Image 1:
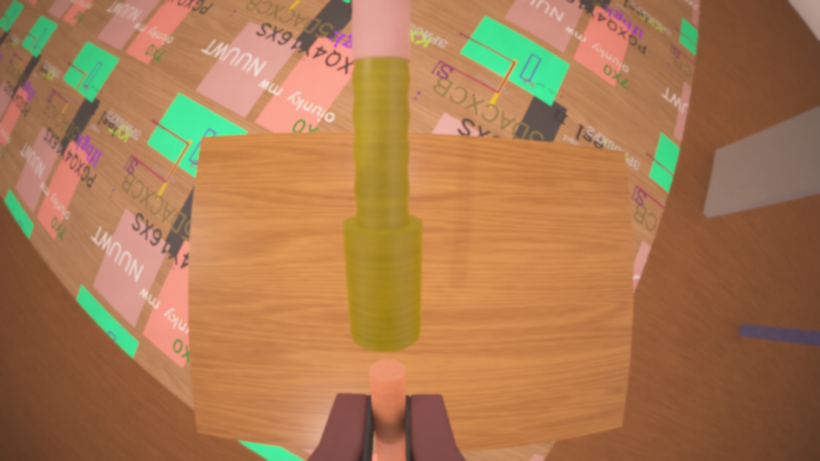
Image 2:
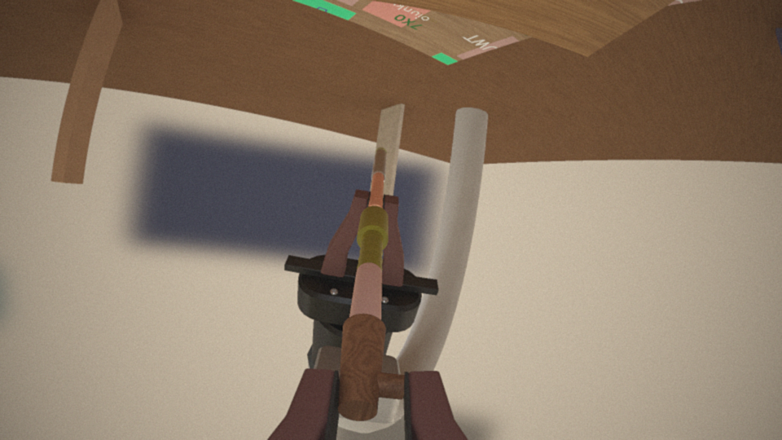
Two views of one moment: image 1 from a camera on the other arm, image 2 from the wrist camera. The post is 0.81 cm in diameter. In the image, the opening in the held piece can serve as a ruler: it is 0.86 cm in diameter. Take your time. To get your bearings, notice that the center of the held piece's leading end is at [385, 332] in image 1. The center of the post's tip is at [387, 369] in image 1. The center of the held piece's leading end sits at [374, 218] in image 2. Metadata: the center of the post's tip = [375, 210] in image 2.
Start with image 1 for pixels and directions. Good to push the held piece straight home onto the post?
Yes. It's lined up and straight, so guide it straight on.
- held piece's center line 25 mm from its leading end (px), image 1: [382, 218]
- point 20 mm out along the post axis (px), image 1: [384, 292]
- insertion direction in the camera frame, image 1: [0.00, 0.95, 0.30]
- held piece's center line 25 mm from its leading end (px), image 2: [372, 240]
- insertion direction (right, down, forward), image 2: [0.00, -0.41, 0.91]
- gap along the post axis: 10 mm
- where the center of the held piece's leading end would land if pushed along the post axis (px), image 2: [375, 210]
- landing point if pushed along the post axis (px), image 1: [387, 369]
